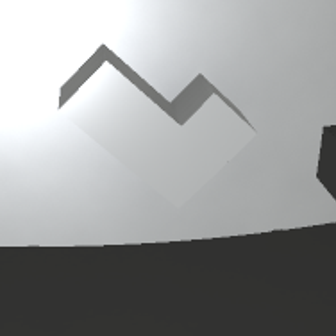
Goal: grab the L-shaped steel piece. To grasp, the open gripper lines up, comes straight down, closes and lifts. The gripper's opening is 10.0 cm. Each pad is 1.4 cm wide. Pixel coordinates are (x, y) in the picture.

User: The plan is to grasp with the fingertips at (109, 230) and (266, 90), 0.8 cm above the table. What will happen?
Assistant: It's held firmly, and lifts cleanly.
